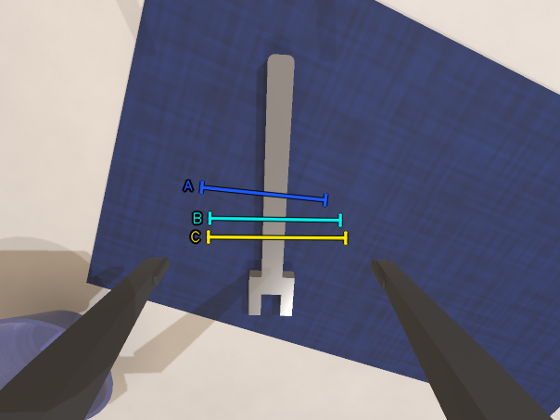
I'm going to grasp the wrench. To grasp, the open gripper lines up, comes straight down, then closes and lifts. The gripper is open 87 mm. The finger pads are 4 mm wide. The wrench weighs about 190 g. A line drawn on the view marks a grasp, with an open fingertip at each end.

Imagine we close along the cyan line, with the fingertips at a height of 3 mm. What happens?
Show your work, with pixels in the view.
Open fingertips: (209, 218) and (340, 220)
Way in: clear.
The fingers overlap it by 5 mm from their tips.
Width at the pads: 13 mm
Once gripped, the pads press on it head-on.
Weight: about 190 g
Center of mass: (274, 215), 3 mm horizontally from the middle of where it's gripped
The pads can hold that.
Answer: It's held firmly, and lifts cleanly.
